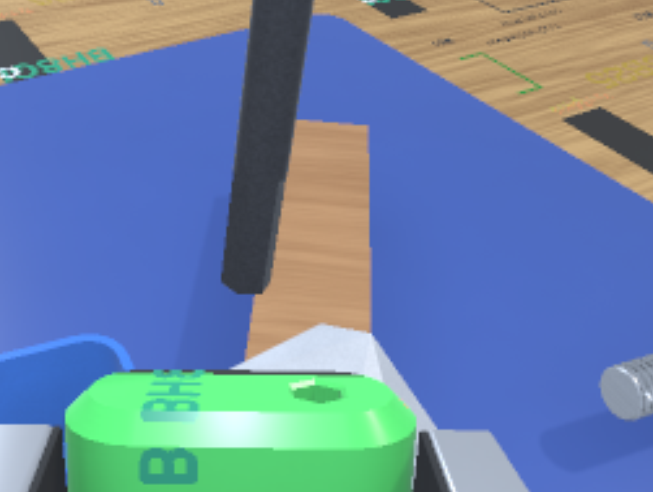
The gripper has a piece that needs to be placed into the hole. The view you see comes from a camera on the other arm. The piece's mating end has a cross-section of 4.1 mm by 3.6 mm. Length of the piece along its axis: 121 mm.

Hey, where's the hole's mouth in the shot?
(317, 390)

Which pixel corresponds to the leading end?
(245, 284)

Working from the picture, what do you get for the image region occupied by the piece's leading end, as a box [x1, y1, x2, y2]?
[221, 273, 269, 296]

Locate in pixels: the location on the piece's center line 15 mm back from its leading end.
(268, 107)

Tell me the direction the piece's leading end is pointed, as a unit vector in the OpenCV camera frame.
[-0.10, 0.85, 0.52]

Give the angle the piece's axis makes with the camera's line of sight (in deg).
59

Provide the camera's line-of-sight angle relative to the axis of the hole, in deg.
68

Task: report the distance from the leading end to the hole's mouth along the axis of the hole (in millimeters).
7.4

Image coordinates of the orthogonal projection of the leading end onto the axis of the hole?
(321, 300)

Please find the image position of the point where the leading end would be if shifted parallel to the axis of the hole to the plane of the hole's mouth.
(244, 369)

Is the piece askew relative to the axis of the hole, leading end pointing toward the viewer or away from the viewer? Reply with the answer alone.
away

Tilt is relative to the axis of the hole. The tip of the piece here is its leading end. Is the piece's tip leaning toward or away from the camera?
It's leaning away from the camera.

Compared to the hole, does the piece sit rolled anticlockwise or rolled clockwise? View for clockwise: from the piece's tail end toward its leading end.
clockwise

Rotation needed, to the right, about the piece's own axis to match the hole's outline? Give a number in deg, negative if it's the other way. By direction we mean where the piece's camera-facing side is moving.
19

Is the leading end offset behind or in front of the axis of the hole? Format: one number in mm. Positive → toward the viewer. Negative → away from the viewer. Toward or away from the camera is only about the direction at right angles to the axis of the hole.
-4.3

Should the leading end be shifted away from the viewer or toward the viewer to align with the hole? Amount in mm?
4.3 mm toward

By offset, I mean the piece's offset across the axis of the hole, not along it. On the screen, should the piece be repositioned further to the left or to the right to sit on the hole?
It should be repositioned further to the right.

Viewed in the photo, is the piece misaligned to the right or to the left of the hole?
Left

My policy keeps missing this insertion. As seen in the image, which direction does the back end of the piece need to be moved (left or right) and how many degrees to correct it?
Left, 7 degrees

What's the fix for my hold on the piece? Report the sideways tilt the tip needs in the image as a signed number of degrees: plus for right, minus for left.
7°

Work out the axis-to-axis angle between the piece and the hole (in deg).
17
